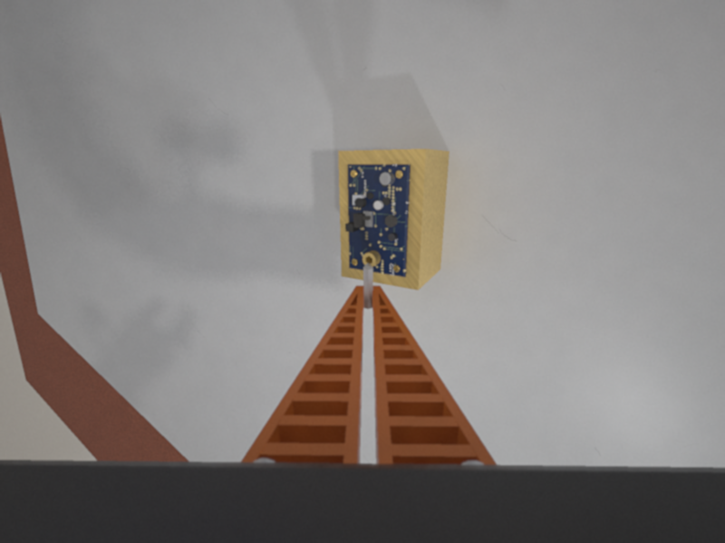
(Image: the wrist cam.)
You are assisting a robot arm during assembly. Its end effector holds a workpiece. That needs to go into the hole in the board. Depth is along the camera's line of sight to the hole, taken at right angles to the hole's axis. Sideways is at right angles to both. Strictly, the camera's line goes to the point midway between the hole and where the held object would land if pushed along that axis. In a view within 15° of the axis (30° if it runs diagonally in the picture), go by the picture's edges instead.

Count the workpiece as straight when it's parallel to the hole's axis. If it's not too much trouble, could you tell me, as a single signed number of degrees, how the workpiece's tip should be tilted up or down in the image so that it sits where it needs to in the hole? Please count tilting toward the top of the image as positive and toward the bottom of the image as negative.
-17°
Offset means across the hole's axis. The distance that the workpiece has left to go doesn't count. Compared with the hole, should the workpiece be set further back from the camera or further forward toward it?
Further forward
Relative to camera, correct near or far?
Near
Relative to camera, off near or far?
Far
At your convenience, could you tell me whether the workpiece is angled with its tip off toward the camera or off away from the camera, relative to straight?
Away
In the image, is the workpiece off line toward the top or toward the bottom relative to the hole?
Toward the bottom
